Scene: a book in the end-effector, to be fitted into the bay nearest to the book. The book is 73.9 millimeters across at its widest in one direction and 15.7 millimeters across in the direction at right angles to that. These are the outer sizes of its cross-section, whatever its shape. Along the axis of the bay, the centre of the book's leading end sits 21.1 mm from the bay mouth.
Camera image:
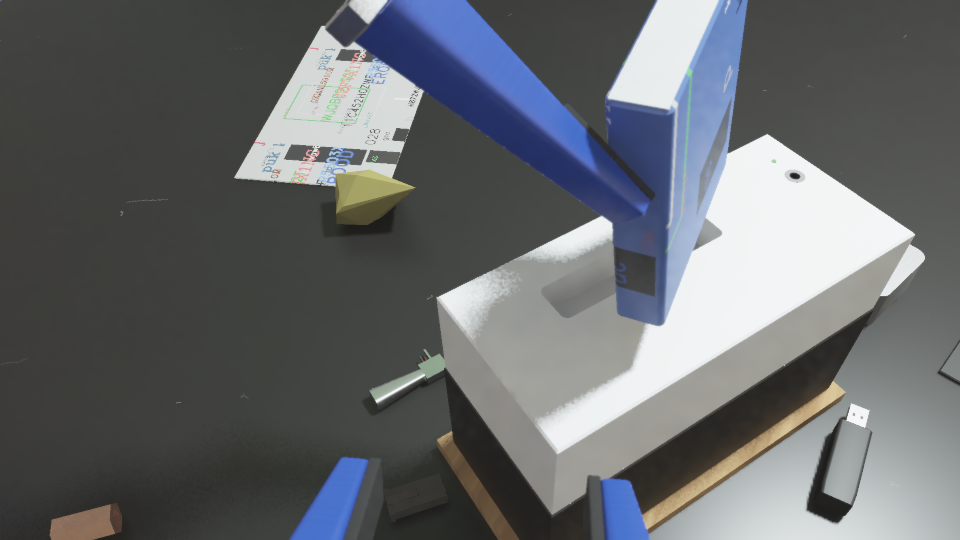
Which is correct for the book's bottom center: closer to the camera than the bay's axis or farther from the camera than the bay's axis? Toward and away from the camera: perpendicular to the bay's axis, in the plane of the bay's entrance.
Closer
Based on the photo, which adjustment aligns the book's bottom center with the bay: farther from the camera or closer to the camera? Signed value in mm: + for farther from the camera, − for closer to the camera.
4.2
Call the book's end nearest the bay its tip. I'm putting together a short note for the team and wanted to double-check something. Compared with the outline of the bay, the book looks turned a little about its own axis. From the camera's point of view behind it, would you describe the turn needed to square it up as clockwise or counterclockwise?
Clockwise
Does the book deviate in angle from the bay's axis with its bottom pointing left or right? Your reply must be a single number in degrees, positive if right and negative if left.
6
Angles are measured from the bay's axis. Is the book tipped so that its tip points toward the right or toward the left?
Its tip points toward the right.
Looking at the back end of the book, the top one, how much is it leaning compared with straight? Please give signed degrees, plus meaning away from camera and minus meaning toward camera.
-8°
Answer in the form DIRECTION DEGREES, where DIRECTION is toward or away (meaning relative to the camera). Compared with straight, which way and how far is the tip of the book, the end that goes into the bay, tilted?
away 8
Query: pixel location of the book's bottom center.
(674, 234)
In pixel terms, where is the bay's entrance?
(634, 261)
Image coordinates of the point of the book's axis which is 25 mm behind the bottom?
(676, 185)
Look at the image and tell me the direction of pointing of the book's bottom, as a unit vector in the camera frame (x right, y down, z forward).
[0.18, 0.57, 0.80]
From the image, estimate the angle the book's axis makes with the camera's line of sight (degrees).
37
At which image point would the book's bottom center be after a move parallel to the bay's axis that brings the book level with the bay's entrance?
(664, 275)
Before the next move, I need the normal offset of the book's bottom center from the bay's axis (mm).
12.4
